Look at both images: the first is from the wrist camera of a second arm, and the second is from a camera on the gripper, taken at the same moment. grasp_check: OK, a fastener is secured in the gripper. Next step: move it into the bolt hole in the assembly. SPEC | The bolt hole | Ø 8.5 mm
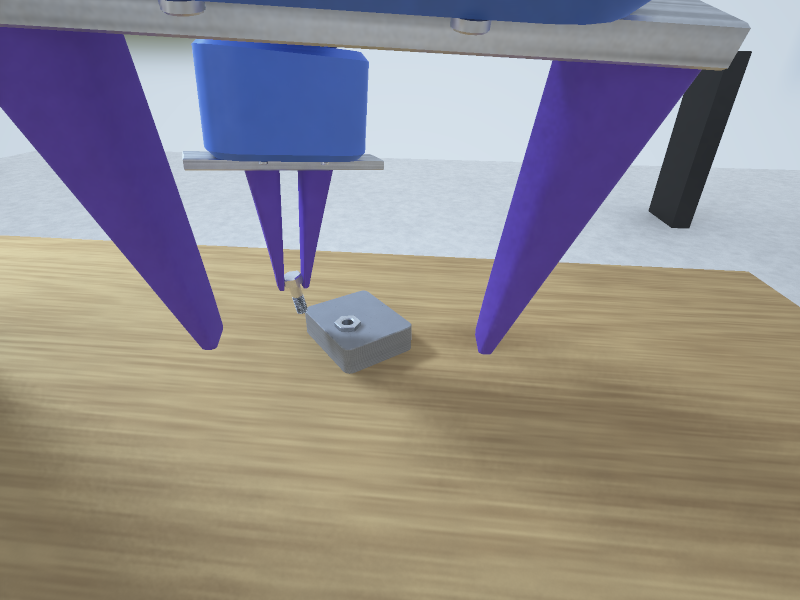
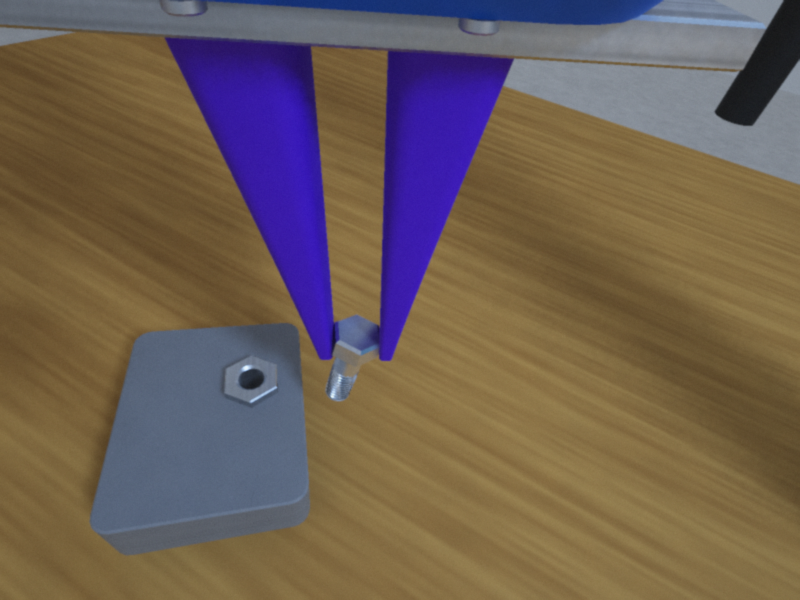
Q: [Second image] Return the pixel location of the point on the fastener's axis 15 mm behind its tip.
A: [347, 363]

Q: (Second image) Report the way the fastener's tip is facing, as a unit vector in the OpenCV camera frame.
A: [-0.30, 0.66, 0.69]

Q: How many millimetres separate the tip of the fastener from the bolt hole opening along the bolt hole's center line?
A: 10.1 mm

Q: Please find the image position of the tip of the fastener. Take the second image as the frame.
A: [337, 390]

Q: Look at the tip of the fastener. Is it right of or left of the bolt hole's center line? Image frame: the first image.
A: Left

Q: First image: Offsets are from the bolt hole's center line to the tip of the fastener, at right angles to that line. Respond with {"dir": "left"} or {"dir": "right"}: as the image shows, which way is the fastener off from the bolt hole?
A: {"dir": "left"}

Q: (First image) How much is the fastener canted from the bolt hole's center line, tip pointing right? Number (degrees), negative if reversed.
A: 9.3

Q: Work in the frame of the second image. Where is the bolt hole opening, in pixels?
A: [251, 377]

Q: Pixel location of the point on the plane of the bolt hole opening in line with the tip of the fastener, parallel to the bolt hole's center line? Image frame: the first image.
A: [304, 323]

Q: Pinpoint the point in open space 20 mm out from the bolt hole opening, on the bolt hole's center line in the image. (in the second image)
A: [243, 340]

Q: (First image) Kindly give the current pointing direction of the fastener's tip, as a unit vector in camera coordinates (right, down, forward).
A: [0.14, 0.83, 0.54]

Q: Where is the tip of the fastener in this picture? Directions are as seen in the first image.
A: [302, 311]

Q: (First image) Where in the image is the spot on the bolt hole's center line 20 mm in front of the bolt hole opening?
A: [346, 297]

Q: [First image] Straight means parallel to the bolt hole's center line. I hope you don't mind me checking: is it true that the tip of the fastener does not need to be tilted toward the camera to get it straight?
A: No

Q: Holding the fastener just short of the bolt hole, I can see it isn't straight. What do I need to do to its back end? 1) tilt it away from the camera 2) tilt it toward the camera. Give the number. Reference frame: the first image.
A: 1

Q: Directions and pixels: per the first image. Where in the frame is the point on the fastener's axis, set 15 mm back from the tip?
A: [296, 293]

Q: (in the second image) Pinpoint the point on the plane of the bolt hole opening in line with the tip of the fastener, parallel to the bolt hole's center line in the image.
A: [336, 407]

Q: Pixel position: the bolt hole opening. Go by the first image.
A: [347, 321]
